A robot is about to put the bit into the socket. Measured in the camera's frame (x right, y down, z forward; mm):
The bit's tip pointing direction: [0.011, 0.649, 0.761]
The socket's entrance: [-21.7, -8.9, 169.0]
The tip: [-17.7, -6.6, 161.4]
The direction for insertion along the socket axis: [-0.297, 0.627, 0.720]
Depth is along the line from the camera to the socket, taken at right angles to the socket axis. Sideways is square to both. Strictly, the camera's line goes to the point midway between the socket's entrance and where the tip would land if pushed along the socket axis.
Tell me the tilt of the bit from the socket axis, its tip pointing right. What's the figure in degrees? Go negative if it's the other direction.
18

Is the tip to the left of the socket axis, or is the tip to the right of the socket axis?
Right

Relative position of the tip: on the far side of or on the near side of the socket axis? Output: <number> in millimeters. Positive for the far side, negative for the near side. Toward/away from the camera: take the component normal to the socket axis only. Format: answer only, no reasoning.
-6.3

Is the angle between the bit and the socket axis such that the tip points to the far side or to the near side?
Far side
